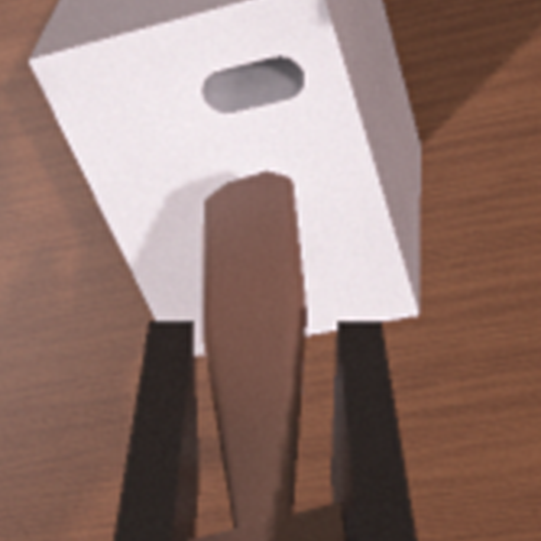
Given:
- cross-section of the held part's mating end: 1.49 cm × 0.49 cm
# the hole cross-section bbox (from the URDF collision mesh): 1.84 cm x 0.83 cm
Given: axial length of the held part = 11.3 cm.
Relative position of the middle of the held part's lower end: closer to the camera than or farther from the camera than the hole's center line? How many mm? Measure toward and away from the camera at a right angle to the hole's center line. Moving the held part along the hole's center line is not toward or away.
farther, 5 mm

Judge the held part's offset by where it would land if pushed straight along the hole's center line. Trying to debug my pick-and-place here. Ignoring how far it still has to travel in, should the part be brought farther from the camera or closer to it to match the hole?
Closer

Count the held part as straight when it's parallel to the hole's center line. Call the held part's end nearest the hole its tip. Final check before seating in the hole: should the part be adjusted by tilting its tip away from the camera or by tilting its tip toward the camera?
It should be adjusted by tilting its tip 5° toward the camera.

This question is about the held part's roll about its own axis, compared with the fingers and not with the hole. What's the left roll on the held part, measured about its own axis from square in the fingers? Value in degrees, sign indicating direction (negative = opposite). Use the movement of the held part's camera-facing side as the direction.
18

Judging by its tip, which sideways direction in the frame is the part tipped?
Left
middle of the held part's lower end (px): (248, 184)
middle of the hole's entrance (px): (252, 85)
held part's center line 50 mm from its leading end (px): (257, 382)
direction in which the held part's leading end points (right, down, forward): [-0.03, -0.66, 0.75]
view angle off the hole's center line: 29°
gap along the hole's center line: 23 mm
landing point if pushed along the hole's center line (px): (262, 112)
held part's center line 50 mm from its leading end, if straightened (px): (205, 397)
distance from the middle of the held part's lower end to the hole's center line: 5 mm
